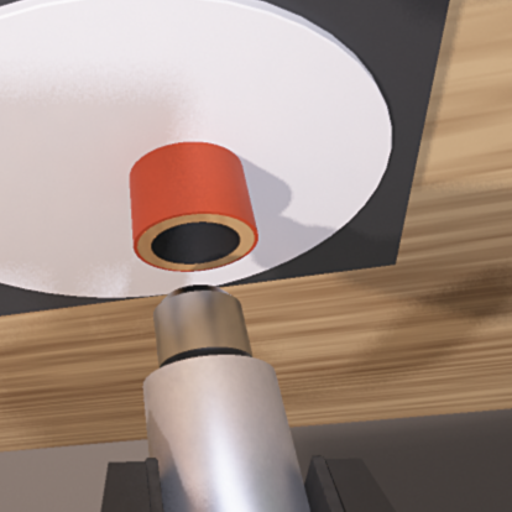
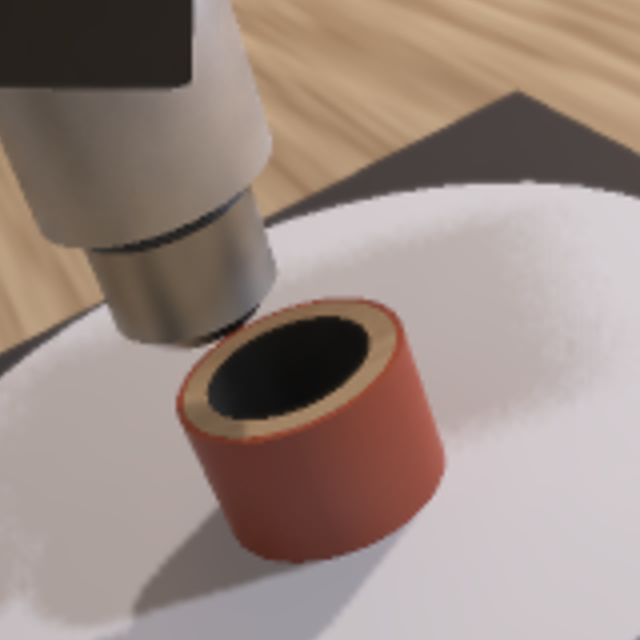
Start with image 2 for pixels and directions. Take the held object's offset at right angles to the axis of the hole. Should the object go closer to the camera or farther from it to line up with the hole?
Closer
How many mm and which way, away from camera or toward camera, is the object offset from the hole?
1.3 mm away from the camera.
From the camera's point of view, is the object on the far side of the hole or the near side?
The far side
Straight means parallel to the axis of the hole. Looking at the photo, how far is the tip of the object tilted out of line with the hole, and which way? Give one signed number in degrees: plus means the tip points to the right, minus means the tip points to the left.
-2.9°
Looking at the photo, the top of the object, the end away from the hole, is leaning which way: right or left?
right
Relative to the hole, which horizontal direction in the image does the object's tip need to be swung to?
Right
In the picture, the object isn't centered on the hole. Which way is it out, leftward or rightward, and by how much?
Leftward, 5.4 mm
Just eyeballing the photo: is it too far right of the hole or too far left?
It's too far left.
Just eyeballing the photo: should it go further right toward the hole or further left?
It should go further right.
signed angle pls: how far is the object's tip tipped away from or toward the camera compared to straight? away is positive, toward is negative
+1.9°
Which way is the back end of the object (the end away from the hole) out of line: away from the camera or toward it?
Toward it
